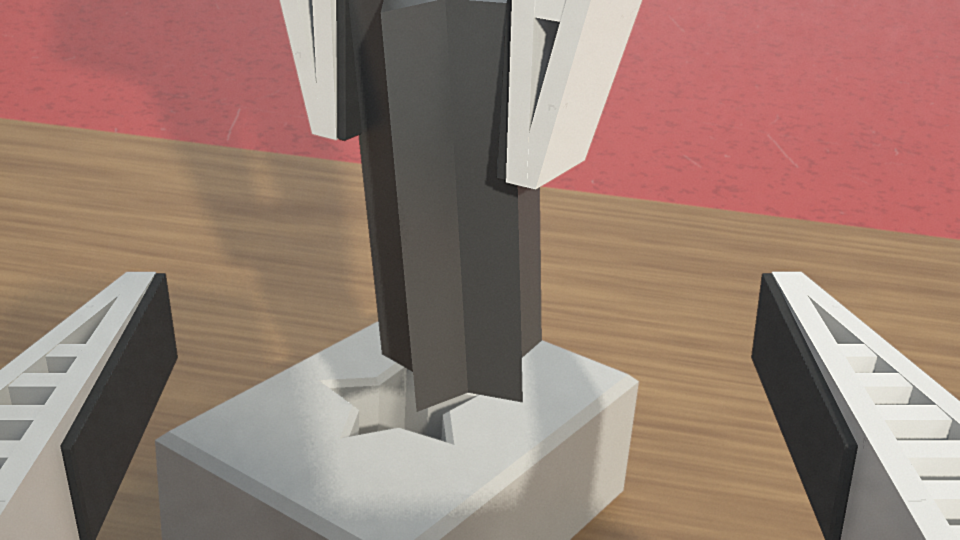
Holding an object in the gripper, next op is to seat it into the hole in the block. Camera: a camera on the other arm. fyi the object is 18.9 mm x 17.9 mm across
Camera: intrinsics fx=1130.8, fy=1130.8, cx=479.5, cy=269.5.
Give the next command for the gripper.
Tilt the object's upper end 6 degrees right and 7 degrees to the far side, pivoting on its tip. Roll it 5 degrees clockwise, as seen from its upper end. Shift the object 7.9 mm left and 38.1 mm to the far side. Then slide it straight in.
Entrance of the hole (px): [402, 399]
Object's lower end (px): [464, 363]
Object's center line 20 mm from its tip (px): [455, 211]
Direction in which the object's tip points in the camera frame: [0.04, 0.84, 0.54]
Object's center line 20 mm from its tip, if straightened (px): [474, 201]
